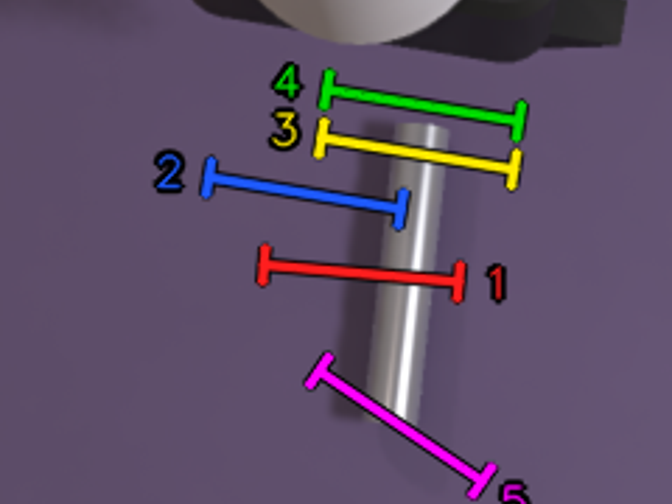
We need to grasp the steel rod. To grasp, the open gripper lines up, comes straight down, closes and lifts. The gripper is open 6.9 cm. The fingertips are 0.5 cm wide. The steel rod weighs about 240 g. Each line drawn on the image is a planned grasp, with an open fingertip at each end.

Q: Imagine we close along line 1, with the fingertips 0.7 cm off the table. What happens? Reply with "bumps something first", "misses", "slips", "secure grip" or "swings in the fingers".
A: secure grip
